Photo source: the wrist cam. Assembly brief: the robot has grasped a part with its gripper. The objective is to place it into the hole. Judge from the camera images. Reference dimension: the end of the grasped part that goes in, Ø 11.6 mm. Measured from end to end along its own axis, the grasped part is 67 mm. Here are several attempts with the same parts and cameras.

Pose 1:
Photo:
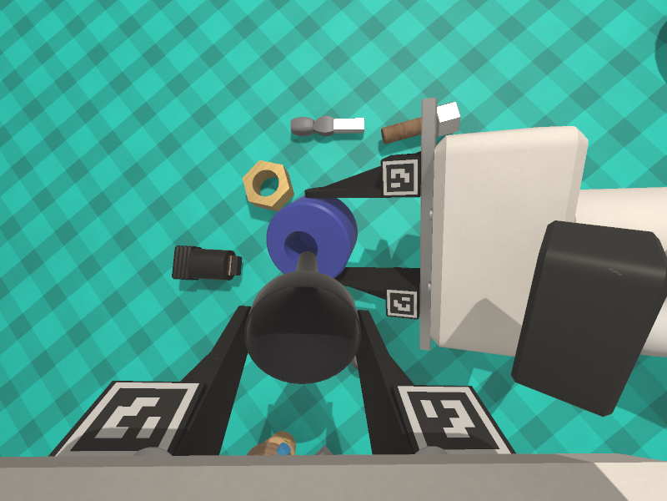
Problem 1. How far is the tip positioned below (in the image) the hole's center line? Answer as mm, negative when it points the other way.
5.3
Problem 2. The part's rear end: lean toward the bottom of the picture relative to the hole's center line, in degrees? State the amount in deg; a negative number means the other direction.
-2
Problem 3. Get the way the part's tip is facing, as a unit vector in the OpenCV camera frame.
[-0.06, -0.32, 0.94]
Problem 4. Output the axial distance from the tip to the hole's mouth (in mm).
2.2 mm

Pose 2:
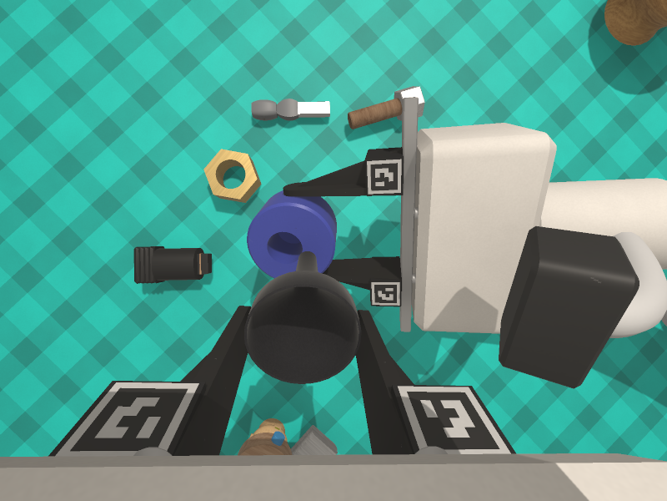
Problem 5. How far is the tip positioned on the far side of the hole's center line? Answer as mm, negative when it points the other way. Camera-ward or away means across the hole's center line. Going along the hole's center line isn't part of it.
1.6
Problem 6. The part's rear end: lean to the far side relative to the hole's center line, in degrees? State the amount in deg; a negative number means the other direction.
-9
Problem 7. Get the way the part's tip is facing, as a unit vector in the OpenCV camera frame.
[-0.06, -0.32, 0.94]
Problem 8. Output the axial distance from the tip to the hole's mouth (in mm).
0.9 mm

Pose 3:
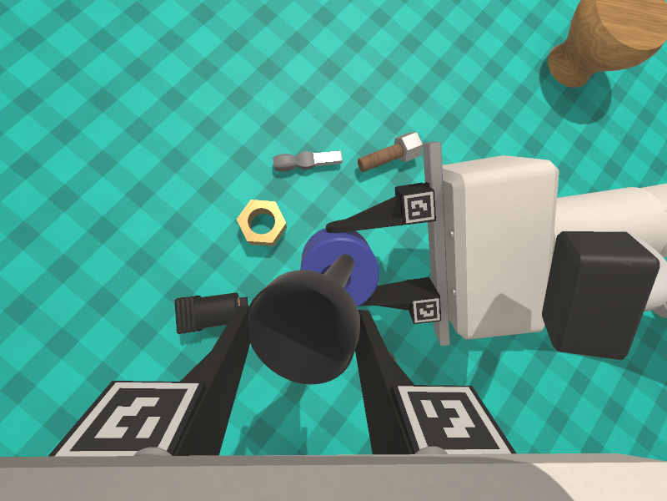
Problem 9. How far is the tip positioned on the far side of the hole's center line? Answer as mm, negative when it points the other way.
-13.7
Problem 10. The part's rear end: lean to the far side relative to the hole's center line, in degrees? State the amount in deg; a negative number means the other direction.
-5
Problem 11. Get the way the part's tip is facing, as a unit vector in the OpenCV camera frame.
[0.26, -0.30, 0.92]
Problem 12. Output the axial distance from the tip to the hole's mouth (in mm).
12.6 mm

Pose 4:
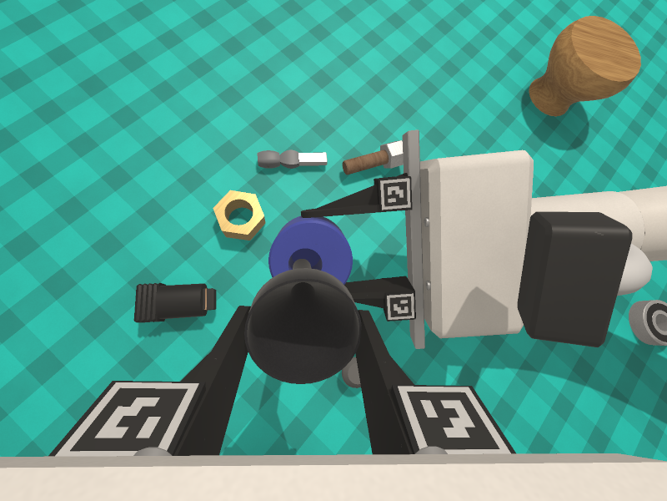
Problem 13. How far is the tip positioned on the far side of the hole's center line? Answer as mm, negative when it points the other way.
-0.2
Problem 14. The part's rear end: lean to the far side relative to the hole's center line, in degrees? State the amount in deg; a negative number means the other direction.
1
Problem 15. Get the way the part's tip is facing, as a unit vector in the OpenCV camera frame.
[-0.11, -0.25, 0.96]
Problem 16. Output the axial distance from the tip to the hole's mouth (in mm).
5.6 mm

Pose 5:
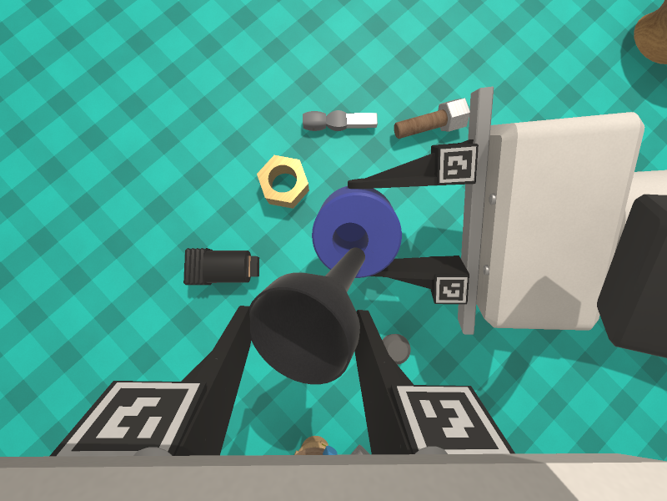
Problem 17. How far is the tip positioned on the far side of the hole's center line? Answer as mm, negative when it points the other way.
7.2
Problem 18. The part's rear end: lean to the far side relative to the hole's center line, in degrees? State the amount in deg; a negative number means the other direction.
3
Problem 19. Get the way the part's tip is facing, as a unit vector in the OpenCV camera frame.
[0.35, -0.36, 0.87]
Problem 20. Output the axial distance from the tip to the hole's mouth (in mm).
3.6 mm

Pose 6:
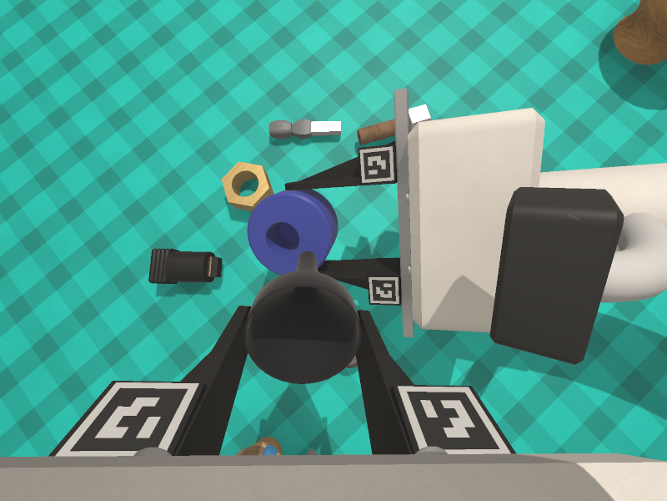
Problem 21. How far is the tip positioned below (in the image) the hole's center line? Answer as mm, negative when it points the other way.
9.5
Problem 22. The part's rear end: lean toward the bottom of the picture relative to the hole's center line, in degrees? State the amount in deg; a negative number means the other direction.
1
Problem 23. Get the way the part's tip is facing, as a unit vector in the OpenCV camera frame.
[-0.06, -0.32, 0.94]
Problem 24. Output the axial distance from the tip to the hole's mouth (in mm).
3.2 mm

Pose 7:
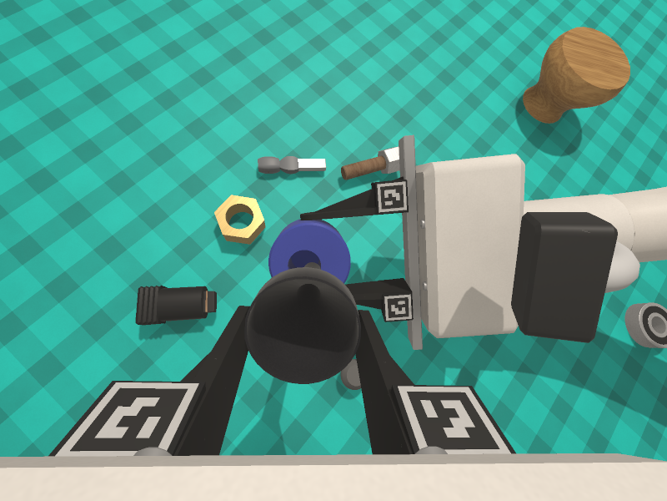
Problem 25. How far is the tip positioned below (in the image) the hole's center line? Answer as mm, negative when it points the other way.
0.2
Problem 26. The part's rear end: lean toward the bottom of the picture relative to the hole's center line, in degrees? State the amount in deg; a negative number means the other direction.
1
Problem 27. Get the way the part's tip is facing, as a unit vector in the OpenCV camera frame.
[-0.03, -0.21, 0.98]
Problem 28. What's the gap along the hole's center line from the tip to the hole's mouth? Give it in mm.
Can't tell exactly from nearly end-on: roughly 5 to 23 mm. A side view would settle it.

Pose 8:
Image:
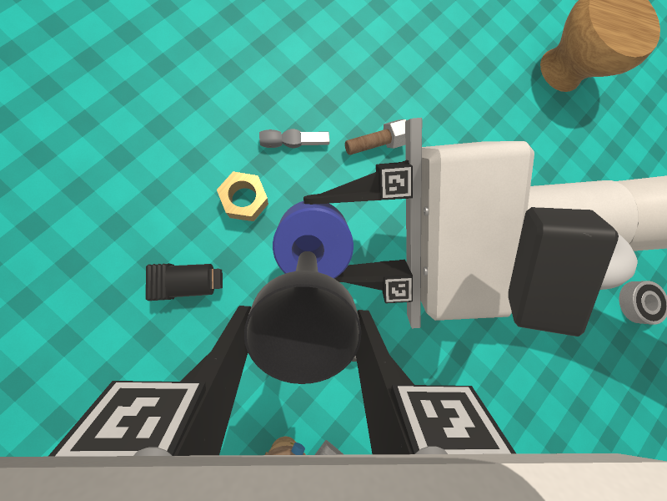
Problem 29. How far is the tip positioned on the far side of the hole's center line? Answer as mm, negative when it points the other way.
0.0
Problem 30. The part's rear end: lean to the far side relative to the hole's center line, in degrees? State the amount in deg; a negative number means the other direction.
0
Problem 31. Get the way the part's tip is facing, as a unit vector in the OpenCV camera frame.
[-0.06, -0.32, 0.94]
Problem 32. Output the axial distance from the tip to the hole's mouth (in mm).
14.3 mm
